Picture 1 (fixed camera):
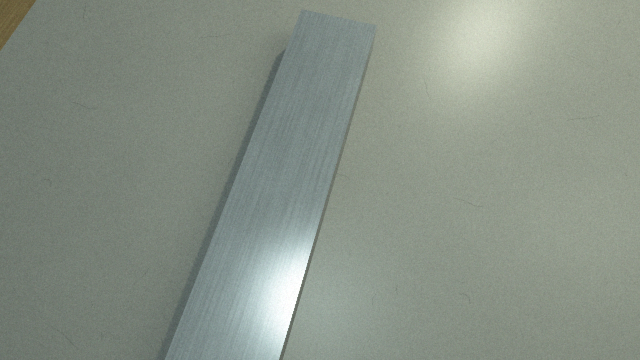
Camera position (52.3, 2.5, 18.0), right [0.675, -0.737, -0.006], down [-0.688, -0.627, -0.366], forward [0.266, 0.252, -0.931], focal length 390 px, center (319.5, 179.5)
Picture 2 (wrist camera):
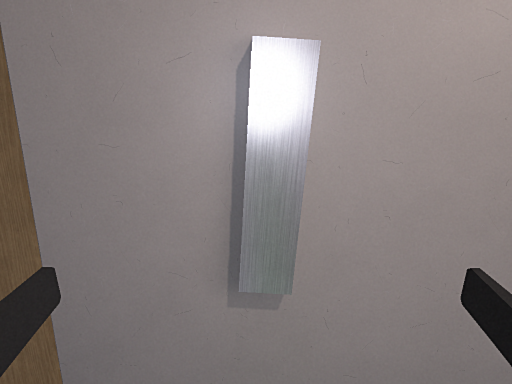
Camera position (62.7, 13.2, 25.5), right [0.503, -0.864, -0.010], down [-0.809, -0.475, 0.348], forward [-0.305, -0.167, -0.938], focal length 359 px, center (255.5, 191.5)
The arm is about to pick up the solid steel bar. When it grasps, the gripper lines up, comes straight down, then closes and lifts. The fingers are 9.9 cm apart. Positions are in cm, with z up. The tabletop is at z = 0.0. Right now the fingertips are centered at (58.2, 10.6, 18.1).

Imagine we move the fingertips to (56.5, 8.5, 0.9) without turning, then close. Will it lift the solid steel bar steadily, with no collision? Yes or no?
Yes

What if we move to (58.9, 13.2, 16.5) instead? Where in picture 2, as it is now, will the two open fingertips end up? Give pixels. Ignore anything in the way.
(7, 190) and (374, 190)

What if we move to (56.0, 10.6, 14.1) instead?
(93, 265) and (363, 265)
